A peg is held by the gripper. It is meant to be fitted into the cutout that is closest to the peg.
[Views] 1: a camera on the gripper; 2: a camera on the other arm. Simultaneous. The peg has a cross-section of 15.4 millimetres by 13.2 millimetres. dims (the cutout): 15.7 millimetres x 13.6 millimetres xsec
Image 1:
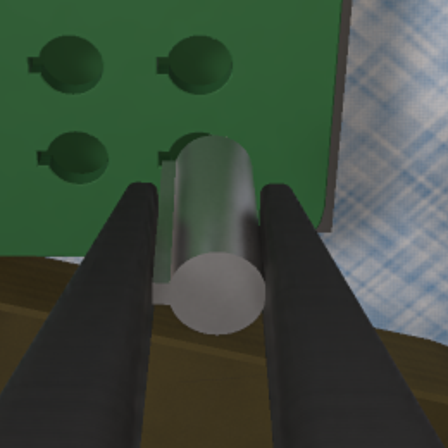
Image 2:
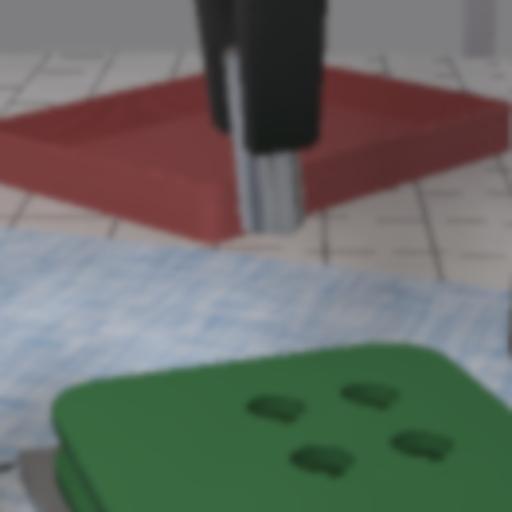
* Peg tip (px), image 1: (213, 170)
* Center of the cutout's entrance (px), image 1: (199, 66)
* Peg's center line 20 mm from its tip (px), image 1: (215, 228)
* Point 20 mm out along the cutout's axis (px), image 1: (199, 112)
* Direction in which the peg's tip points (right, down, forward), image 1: [0.04, -0.42, 0.90]
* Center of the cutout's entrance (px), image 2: (276, 406)
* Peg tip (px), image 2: (273, 224)
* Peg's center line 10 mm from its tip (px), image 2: (269, 179)
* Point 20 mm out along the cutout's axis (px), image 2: (277, 321)
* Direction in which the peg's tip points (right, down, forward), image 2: [0.11, 0.87, 0.49]
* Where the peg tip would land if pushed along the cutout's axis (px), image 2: (271, 401)
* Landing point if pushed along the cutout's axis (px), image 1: (212, 65)
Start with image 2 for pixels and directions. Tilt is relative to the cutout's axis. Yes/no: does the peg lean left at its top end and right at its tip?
yes
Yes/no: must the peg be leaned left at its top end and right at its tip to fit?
no
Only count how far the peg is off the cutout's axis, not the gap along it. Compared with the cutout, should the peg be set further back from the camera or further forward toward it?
Further forward
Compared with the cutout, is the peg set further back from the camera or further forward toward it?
Further back
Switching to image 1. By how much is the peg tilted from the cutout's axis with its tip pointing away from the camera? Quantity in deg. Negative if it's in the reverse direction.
5.8
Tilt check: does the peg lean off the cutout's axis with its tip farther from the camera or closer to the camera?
Farther
